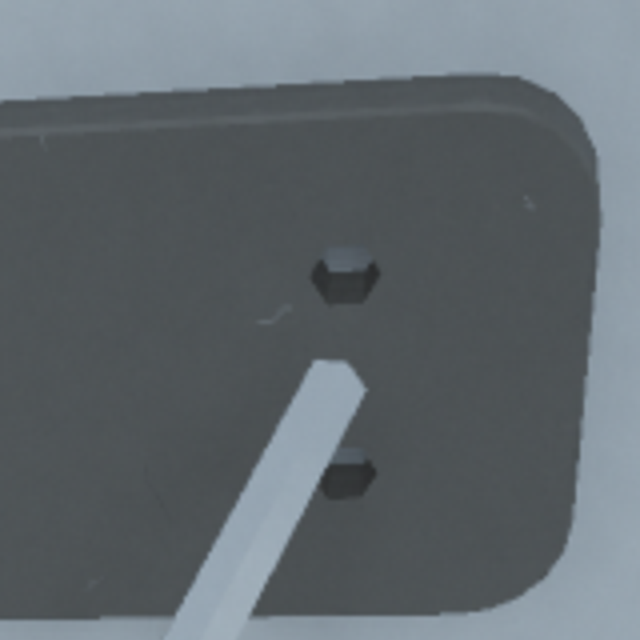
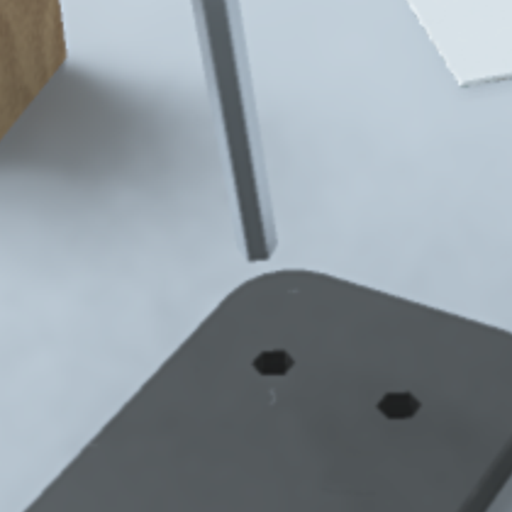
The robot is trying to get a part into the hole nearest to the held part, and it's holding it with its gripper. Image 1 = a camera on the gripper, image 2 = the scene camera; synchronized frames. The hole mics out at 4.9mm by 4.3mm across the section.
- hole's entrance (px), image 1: (345, 275)
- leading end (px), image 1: (334, 383)
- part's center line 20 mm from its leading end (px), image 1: (222, 596)
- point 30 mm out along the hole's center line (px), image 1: (324, 525)
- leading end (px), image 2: (257, 247)
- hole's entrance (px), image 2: (273, 362)
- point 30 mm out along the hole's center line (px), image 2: (255, 134)
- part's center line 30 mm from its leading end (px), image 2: (226, 67)
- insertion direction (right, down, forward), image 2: [0.07, 0.84, 0.54]
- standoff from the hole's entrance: 15.4 mm
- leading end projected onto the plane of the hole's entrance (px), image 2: (267, 361)
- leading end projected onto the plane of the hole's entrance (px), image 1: (344, 264)
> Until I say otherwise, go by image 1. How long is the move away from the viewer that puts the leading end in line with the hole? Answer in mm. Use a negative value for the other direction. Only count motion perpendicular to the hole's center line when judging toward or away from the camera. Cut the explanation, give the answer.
0.8
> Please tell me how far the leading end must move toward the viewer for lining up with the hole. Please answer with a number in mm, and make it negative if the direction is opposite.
-0.8
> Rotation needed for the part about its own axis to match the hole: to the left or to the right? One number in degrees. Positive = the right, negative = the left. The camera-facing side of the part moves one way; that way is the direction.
3
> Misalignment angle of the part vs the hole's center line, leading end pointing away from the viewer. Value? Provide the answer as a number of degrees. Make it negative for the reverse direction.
-9
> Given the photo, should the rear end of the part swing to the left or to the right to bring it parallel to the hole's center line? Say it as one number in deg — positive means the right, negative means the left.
16
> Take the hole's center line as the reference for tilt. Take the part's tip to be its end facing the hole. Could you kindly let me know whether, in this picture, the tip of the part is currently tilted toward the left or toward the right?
The tip is tilted toward the right.
